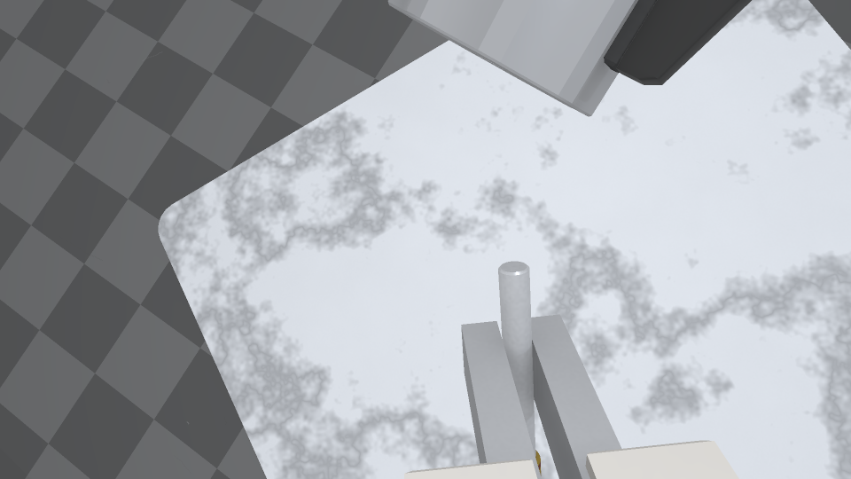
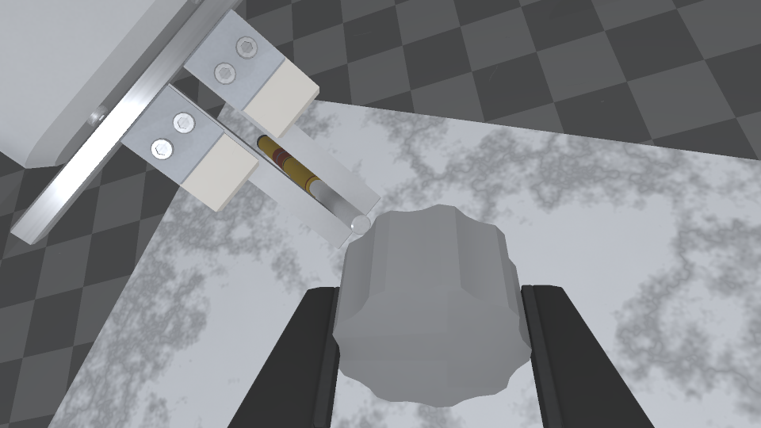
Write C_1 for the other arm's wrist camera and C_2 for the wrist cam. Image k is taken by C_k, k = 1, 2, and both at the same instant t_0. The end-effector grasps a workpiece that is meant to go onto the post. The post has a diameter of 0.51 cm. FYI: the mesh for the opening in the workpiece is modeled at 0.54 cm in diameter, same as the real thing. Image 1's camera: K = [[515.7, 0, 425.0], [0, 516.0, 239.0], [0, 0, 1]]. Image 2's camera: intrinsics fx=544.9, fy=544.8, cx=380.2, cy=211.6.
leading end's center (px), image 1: [489, 61]
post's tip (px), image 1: [513, 266]
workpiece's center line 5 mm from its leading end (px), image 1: [507, 28]
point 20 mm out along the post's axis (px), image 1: [508, 146]
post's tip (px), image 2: [361, 225]
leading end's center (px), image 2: [428, 269]
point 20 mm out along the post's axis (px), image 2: [394, 253]
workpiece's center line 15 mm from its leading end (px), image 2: [429, 331]
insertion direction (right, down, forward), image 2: [-0.38, -0.27, 0.89]
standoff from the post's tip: 32.3 mm
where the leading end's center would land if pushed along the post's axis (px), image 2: [369, 221]
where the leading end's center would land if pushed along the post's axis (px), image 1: [501, 265]
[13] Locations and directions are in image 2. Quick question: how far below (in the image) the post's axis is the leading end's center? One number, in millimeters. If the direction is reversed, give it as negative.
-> -0.8
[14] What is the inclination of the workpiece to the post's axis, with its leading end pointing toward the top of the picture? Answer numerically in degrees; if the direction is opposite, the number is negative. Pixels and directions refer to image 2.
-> 22
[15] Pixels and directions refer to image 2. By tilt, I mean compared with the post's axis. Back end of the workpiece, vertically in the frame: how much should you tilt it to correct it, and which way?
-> 22°, up
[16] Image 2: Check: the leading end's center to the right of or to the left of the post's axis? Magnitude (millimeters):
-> right, 2.0 mm
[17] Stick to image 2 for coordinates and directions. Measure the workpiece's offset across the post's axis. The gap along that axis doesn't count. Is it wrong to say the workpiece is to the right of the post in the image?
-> No
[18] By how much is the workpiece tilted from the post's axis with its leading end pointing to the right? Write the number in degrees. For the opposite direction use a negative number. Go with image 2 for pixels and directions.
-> 24
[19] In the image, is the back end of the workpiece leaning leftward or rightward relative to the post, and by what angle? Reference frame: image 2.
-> Leftward, 24°
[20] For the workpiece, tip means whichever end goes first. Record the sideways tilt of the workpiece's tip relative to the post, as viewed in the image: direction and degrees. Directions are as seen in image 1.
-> Left, 33°
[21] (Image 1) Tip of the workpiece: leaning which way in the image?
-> Left
